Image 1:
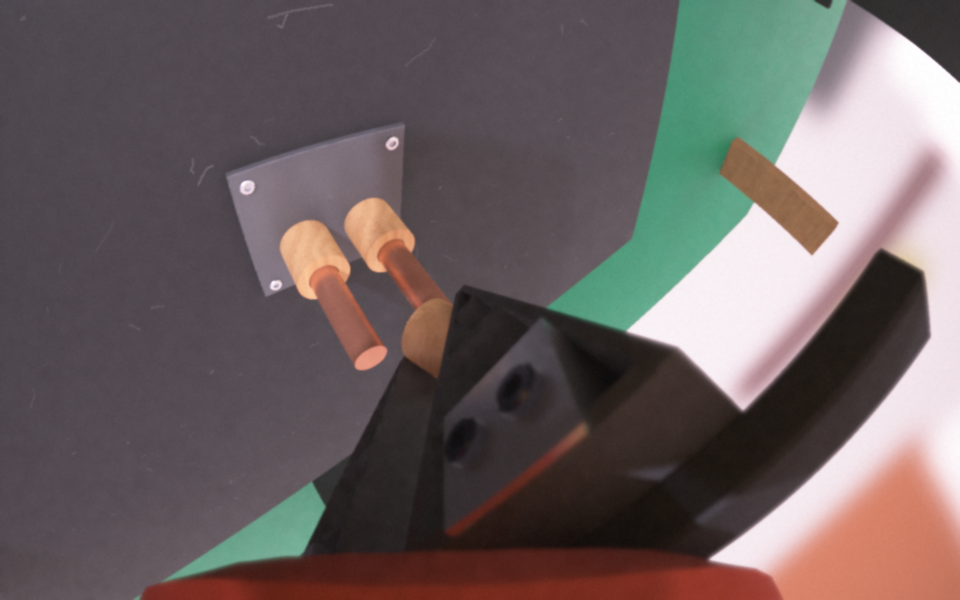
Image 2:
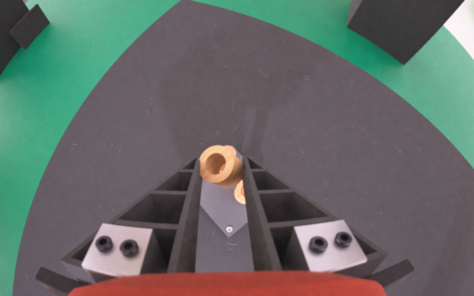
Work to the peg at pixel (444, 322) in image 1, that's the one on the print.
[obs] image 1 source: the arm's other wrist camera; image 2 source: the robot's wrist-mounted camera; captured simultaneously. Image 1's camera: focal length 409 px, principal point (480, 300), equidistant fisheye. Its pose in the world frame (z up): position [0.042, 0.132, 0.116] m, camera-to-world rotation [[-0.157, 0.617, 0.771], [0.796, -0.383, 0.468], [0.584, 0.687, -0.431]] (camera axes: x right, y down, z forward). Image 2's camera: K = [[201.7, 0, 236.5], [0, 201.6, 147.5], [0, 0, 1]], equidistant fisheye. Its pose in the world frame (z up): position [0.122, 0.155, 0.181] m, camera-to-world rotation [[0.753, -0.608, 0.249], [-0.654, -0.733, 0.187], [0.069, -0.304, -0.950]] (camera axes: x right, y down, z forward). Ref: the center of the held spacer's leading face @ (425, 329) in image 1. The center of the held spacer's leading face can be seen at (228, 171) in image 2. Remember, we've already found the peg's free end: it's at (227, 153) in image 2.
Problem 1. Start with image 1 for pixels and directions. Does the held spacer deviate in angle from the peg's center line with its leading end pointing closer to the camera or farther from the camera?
farther
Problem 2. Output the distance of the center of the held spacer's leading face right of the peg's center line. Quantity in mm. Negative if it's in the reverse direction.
-5.9
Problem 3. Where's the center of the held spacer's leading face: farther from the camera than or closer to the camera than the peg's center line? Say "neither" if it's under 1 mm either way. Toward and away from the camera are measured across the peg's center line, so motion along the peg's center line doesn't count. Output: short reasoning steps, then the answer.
Image 1: leading end at (425, 329), peg at (444, 322)
Image 2: leading end at (228, 171), peg at (227, 153)
Let g be the gap along the axis, d the offset away from image 1's camera, and s the offset to the right in image 1
s ≈ -5.9 mm
In image 1 it looks -1.7 mm out along the axis: 0.9 g + 0.44 d + 0.01 s = -1.7
In image 2 it looks -10.7 mm out along the axis: 0.28 g + 0.89 d + 0.36 s = -10.7
Solving: g = 3.4 mm, d = -10.7 mm
So: closer
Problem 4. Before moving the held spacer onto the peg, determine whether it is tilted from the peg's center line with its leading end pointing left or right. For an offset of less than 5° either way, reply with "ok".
left
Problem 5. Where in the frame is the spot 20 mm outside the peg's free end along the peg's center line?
(482, 370)
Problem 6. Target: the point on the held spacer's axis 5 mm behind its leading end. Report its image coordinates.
(438, 337)
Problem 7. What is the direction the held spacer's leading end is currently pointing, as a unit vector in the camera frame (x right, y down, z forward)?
[-0.78, -0.39, 0.49]
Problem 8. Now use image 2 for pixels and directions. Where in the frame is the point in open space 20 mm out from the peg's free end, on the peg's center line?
(228, 143)
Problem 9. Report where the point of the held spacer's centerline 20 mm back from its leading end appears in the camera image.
(215, 163)
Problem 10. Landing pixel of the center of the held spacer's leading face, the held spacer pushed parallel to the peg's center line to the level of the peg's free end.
(228, 172)
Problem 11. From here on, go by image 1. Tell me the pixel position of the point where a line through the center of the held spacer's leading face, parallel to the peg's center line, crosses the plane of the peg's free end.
(419, 320)
